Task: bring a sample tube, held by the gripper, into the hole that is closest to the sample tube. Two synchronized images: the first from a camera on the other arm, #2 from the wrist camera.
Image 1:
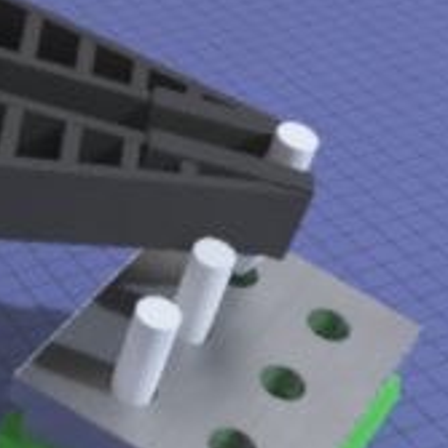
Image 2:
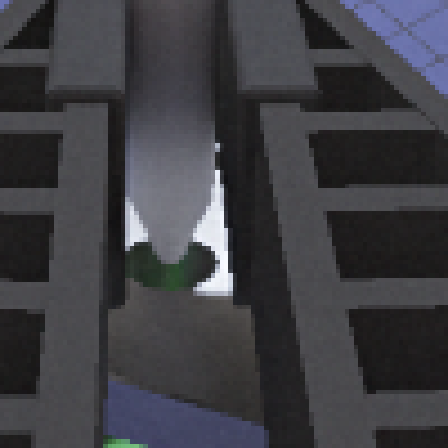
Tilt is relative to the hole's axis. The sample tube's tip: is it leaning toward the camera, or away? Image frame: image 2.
toward

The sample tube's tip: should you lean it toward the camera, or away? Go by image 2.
away
